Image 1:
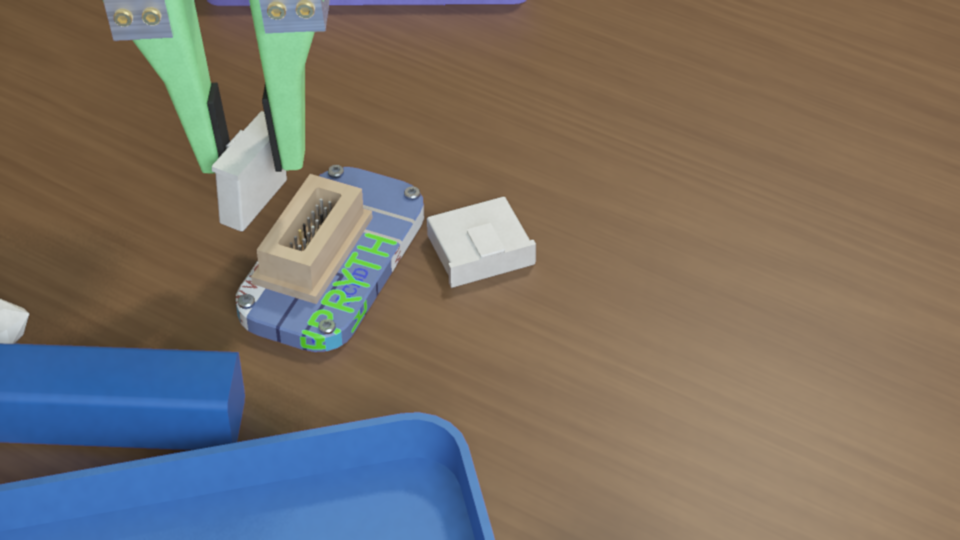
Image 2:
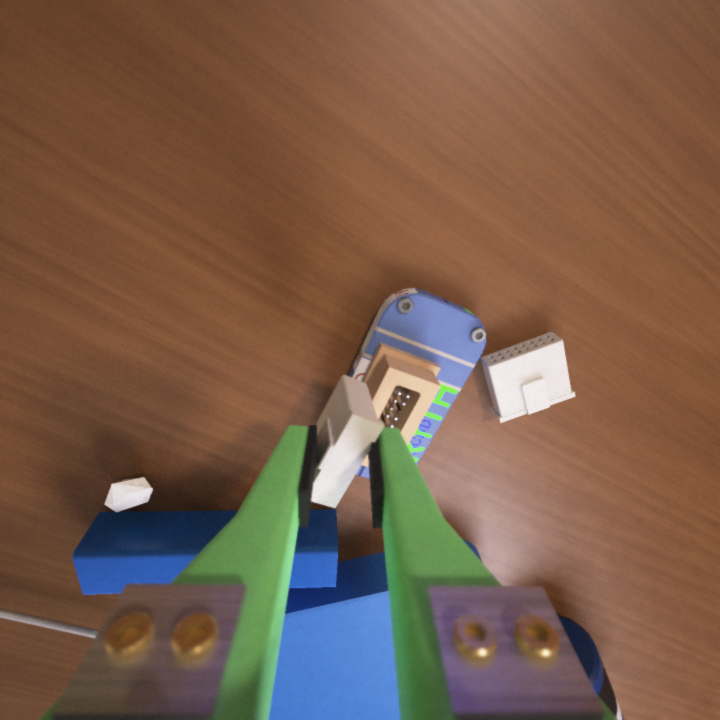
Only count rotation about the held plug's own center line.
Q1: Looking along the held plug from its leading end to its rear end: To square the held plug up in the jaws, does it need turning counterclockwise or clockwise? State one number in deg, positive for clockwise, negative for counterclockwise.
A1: +25.1
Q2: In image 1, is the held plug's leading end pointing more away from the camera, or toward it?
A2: Away
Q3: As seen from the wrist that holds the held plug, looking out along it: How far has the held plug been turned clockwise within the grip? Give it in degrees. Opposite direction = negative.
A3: +25.1
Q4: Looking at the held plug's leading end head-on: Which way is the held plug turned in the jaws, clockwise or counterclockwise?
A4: Counterclockwise
